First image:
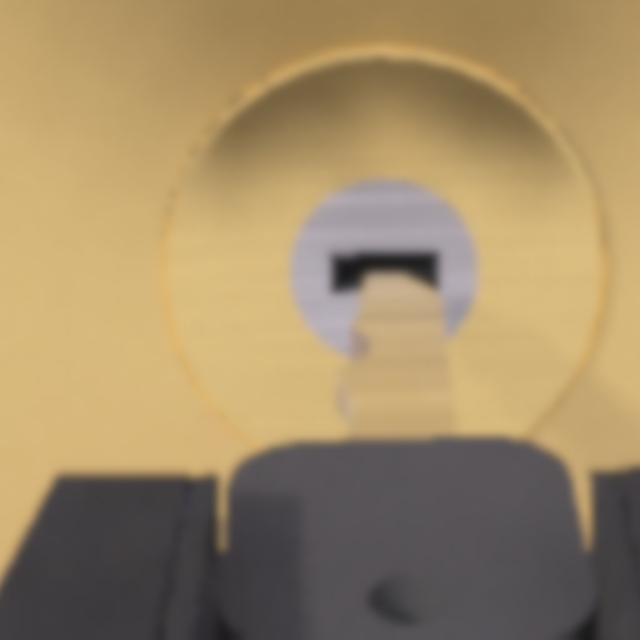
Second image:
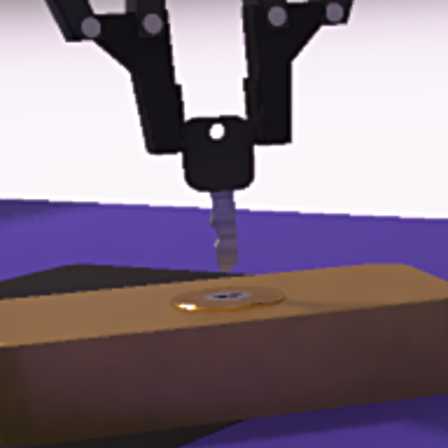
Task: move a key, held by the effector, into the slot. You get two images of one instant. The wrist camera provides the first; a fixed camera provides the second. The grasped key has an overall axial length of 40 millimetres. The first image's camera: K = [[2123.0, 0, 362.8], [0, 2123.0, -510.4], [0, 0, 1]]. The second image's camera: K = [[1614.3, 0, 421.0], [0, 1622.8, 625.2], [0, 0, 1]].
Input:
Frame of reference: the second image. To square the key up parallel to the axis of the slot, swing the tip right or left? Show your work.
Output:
Tip at [224, 271]
30 mm back along its center line: [218, 155]
If it were straight, that would be at [215, 154]
The difference has a component of 3.2 px right
At about 3.86 px/mm, that's 3.2 / 3.86 = 0.8 mm
Its tail end leans asin(0.8 / 30) = 2° that way, so its tip points left
Answer: Right

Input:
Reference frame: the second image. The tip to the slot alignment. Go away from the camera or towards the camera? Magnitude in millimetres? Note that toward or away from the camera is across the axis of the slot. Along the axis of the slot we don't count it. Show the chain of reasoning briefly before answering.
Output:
The second image: tip at [224, 271], slot at [227, 296]
The first image: tip at [385, 292], slot at [384, 271]
Let g be the gap along the axis, d the offset away from the second image's camera, and s the offset to the right in the second image
s ≈ -0.3 mm
In the second image it looks 6.6 mm out along the axis: 0.98 g + 0.17 d = 6.6
In the first image it looks 1.3 mm out along the axis: 0.39 g - 0.9 d + 0.21 s = 1.3
Solving: g = 6.5 mm, d = 1.3 mm
Answer: 1.3 mm towards

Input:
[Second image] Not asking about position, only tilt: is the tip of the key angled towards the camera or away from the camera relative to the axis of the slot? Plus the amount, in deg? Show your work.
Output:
If it were straight, the key would be seen about 81° from end-on
It's seen about 79° from end-on
Its tail end leans 81 - 79 = 2° towards the camera, so its tip points away from the camera
Answer: 2 degrees away
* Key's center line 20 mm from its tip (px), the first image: [396, 456]
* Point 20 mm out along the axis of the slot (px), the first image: [388, 409]
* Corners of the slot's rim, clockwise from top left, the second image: [212, 296], [240, 294], [242, 295], [215, 298]
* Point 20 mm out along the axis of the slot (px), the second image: [221, 219]
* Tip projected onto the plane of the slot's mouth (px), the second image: [226, 295]
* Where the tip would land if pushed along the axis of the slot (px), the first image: [384, 252]
